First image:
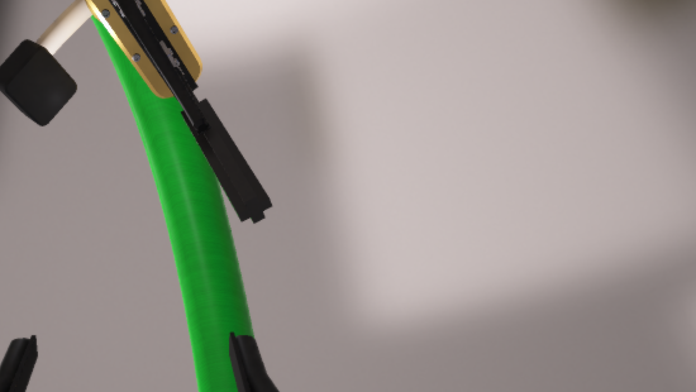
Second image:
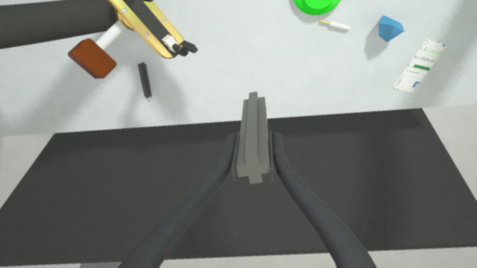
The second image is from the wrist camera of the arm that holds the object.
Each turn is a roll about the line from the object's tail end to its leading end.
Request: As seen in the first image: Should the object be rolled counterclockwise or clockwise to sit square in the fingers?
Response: Counterclockwise
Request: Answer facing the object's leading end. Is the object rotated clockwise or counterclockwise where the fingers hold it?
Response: Clockwise
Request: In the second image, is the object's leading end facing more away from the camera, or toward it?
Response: Away
